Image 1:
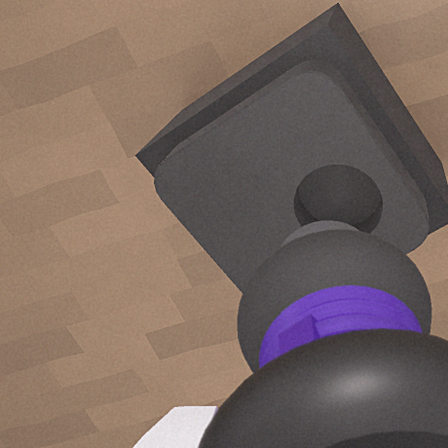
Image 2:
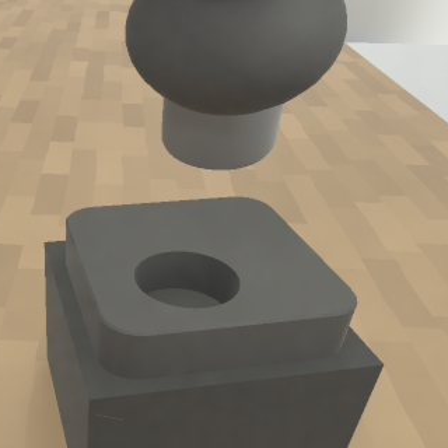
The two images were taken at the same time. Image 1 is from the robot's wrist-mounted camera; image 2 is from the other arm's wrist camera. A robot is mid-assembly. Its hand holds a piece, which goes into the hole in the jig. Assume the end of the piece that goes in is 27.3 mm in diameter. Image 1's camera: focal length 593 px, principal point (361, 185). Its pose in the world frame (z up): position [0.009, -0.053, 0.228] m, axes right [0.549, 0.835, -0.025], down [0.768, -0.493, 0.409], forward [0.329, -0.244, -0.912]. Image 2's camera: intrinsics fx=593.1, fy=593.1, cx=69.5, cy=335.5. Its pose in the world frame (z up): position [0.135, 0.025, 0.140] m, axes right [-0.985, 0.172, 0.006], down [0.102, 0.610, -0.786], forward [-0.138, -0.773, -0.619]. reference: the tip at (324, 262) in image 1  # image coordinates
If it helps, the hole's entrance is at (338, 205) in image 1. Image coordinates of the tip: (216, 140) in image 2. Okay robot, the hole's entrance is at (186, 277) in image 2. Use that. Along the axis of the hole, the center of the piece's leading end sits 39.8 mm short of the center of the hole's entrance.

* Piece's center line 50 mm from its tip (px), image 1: (350, 392)
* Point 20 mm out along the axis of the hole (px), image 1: (334, 234)
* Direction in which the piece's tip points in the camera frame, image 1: [-0.16, -0.40, 0.90]
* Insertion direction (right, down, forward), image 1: [0.03, -0.41, 0.91]
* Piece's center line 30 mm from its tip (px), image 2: (234, 10)
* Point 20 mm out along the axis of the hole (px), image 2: (196, 214)
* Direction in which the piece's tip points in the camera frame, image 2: [0.06, 0.67, 0.74]
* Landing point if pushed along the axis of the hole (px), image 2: (194, 277)
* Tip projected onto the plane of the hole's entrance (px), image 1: (334, 200)
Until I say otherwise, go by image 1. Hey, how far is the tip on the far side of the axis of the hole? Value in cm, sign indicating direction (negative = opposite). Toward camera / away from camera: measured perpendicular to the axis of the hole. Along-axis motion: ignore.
-0.19
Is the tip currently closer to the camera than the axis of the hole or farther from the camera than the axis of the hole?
Closer
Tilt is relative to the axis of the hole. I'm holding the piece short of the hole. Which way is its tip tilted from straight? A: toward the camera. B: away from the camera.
B
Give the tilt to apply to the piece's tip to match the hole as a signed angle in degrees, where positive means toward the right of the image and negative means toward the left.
+10.3°
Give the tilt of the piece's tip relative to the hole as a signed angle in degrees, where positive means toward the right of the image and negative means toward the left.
-10.3°
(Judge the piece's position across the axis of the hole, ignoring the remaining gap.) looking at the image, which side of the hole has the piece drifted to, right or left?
left
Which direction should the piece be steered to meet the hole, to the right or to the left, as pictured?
It should be steered to the right.
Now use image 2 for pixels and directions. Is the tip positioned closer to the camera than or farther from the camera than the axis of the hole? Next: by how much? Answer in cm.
Farther, 0.08 cm
